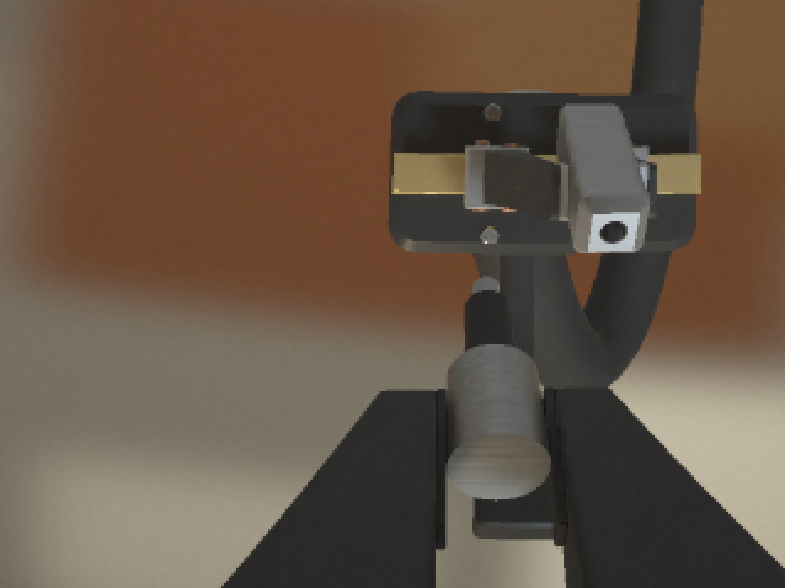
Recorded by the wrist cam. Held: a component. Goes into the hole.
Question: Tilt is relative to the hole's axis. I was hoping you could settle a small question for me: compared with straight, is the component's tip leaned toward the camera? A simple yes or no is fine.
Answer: No

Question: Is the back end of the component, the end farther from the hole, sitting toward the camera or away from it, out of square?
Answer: Toward the camera

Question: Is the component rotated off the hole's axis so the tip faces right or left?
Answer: Left

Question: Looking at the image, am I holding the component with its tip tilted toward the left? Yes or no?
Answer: Yes

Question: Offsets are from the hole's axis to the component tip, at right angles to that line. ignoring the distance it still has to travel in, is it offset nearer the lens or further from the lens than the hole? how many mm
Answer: nearer the lens, 12 mm

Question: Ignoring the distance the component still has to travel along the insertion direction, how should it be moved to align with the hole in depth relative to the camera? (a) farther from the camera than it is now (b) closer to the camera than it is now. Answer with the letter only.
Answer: a

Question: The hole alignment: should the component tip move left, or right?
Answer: Right
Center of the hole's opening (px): (613, 232)
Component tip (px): (485, 287)
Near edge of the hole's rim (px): (612, 222)
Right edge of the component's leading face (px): (499, 285)
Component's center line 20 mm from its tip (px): (491, 366)
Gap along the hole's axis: 23 mm
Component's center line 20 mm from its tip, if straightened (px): (490, 379)
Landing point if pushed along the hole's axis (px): (481, 203)
